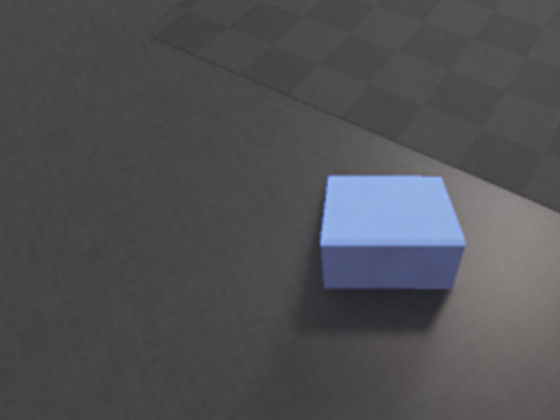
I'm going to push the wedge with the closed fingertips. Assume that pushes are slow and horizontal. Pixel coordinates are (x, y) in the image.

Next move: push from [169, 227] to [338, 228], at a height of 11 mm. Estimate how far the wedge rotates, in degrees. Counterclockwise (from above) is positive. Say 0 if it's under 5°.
0
